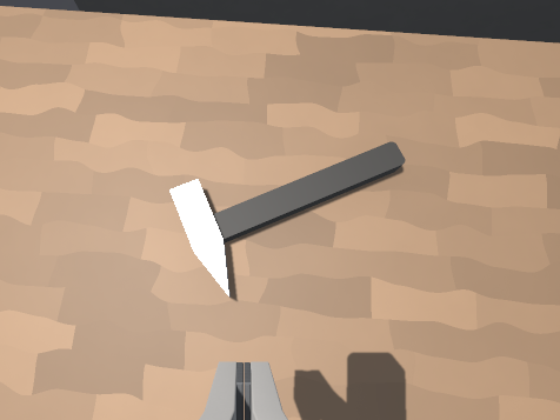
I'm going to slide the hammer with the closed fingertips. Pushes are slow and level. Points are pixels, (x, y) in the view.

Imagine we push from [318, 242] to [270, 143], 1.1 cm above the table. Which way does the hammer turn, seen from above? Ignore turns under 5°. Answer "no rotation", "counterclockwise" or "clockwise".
counterclockwise
